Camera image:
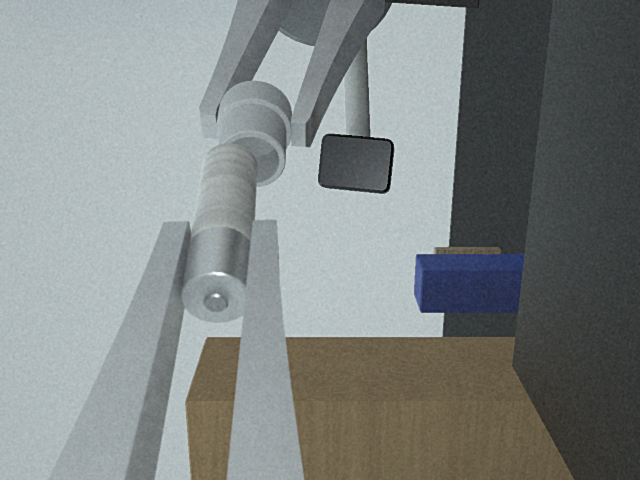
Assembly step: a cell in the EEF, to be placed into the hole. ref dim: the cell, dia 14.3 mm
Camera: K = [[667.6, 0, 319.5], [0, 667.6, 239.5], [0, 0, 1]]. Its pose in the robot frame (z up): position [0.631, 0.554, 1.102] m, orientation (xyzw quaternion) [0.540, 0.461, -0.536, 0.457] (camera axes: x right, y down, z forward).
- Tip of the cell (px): [230, 165]
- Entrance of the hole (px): [251, 160]
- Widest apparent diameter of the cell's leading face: 55 px
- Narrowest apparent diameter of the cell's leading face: 45 px
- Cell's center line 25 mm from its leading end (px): [224, 224]
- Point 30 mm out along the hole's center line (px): [245, 234]
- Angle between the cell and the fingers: 2 degrees
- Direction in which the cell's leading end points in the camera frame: [-0.05, -0.63, 0.77]
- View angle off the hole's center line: 35 degrees
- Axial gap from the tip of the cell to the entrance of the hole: 3.7 mm
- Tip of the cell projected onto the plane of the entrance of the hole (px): [231, 157]
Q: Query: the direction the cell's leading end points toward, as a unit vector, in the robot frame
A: [-0.75, -0.66, 0.04]
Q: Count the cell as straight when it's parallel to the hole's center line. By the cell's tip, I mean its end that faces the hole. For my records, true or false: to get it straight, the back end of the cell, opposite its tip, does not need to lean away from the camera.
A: False
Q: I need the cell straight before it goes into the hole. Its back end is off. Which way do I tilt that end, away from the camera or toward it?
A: Away from the camera.
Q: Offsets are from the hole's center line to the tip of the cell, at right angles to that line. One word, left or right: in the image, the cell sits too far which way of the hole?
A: left
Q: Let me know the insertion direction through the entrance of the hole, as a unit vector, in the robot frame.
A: [-0.77, -0.64, 0.02]
